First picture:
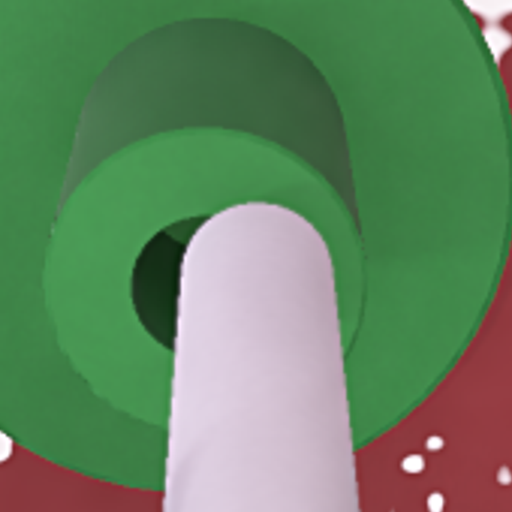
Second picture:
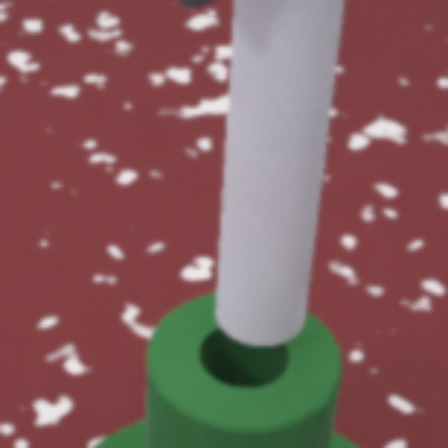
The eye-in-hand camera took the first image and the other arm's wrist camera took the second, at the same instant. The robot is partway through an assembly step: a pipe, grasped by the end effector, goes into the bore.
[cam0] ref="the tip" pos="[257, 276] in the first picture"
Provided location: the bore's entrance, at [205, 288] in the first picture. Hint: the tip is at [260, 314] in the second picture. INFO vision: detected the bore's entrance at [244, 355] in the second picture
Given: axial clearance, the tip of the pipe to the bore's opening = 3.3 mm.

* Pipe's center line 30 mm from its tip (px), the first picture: [260, 434]
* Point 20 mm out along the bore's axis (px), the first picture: [201, 386]
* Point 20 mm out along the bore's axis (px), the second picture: [254, 231]
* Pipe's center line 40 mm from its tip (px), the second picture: [285, 35]
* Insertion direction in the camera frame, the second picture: [0.01, 0.75, 0.66]
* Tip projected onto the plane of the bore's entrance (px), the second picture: [258, 333]
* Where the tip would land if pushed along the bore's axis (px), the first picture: [257, 261]
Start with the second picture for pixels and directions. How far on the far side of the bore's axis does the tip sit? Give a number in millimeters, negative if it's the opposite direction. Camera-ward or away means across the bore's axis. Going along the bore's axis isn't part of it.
4.1
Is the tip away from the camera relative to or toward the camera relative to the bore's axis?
Away
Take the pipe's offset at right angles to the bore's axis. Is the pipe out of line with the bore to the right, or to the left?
right
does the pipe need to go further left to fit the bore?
yes
